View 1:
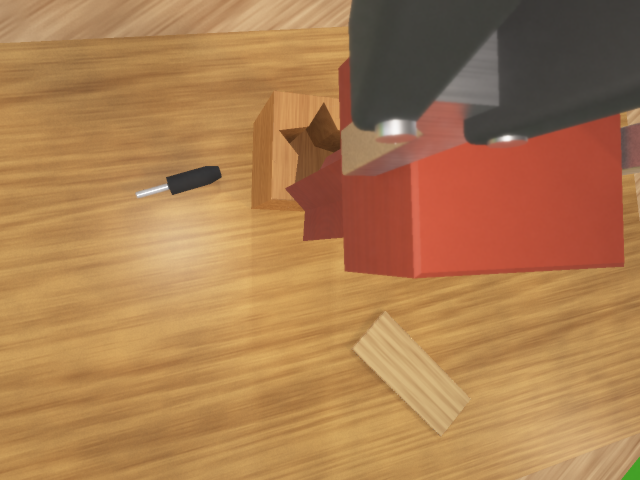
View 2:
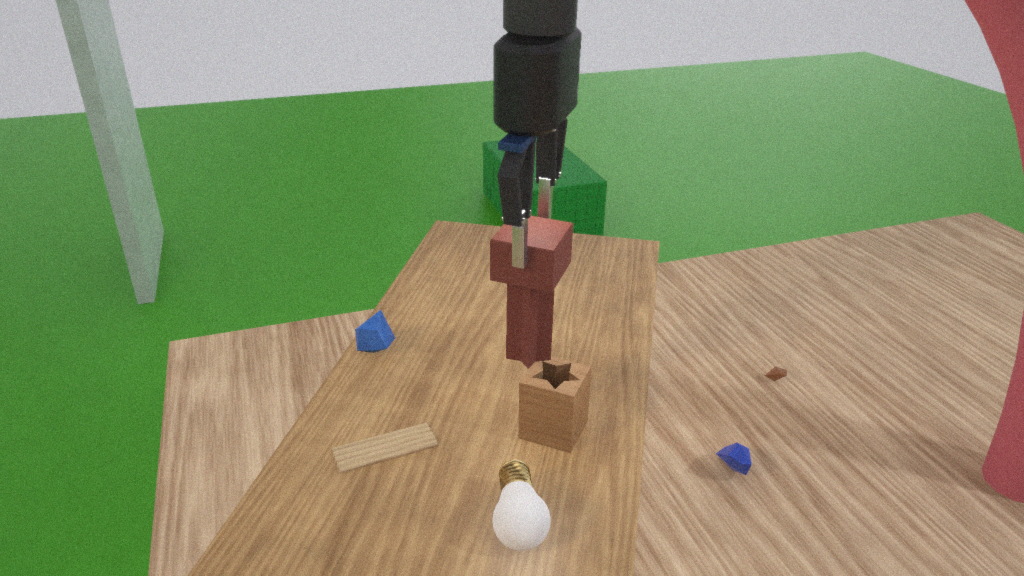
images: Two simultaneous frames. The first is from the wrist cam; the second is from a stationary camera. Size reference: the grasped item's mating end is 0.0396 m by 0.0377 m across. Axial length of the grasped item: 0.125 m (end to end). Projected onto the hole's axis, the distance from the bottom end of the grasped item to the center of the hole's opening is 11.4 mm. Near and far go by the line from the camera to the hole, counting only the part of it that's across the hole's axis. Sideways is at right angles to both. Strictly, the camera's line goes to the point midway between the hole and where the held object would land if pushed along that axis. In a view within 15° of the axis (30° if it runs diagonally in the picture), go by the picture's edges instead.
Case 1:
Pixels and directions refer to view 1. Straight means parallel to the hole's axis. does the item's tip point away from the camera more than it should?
no

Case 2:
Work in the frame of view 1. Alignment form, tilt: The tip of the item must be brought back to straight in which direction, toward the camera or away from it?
The tip must be brought back 2.0° away from the camera.

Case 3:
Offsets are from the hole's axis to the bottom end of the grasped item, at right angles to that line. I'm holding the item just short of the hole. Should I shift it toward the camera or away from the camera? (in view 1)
I should shift it away from the camera.

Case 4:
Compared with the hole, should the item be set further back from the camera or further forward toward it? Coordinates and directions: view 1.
Further back

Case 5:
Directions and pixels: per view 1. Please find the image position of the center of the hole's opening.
[322, 149]

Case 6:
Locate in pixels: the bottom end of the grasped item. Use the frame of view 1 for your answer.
[326, 203]

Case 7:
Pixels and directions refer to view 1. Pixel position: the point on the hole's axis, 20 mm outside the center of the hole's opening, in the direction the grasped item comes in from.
[335, 140]

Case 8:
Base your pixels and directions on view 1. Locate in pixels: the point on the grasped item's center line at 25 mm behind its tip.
[347, 197]

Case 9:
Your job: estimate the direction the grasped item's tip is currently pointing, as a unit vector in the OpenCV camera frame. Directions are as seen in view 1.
[-0.31, 0.01, 0.95]

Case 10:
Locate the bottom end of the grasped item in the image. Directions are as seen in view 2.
[528, 355]

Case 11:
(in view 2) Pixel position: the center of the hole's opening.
[556, 373]

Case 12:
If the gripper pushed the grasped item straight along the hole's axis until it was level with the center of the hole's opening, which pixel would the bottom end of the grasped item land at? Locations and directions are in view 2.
[528, 366]

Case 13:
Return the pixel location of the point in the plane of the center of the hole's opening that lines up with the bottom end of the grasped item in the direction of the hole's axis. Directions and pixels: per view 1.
[319, 205]

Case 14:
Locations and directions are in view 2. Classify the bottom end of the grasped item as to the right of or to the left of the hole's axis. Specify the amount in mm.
25 mm left

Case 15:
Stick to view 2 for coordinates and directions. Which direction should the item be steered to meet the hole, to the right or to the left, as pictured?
It should be steered to the right.

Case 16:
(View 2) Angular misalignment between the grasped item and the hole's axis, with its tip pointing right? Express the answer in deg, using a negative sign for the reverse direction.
-0.6

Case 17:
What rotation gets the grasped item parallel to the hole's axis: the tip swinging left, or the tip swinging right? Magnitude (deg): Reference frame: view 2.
0.6° right
